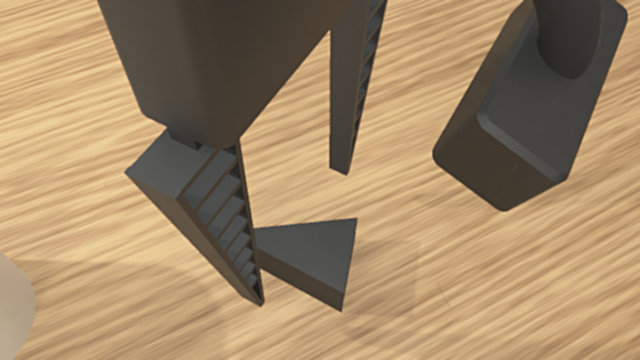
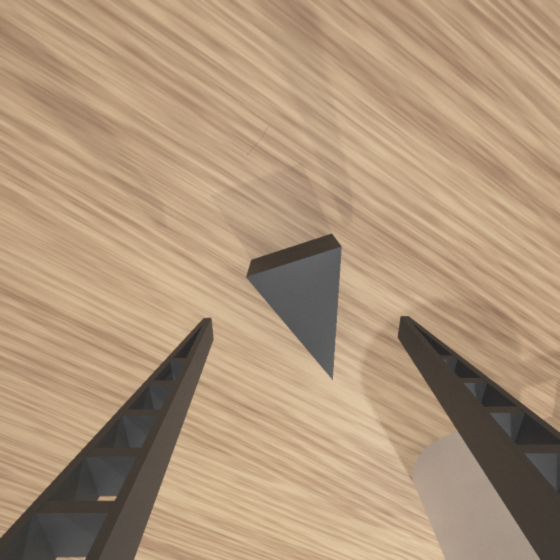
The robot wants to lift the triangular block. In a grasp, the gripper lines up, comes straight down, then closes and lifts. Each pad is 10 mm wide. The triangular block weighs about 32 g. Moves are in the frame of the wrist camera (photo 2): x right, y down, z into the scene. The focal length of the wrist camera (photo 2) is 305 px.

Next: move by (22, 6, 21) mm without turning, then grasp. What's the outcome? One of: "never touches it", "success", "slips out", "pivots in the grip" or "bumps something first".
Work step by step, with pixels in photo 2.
Open fingertips: (267, 334) and (427, 332)
Their height above the table: 17 mm
Way in: clear.
The fingers overlap it by 8 mm from their tips.
Width at the pads: 21 mm
Once gripped, the pads press on it about 20° from head-on.
Weight: about 32 g
Center of mass: (305, 294), 20 mm horizontally from the middle of where it's gripped
The pads can hold that.
Answer: success
